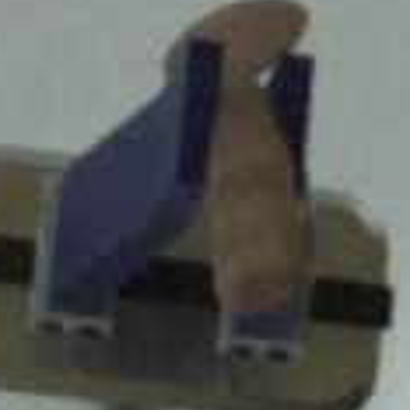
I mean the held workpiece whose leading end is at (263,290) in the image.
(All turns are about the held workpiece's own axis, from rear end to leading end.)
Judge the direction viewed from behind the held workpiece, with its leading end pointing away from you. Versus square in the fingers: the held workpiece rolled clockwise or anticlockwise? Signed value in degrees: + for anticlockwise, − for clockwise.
-30
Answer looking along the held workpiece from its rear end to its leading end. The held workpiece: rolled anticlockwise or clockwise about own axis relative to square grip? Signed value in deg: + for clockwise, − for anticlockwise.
+30
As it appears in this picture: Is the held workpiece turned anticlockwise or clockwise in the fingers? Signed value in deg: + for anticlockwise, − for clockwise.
+30
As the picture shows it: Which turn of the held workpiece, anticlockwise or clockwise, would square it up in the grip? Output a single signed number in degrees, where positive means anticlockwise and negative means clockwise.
-30
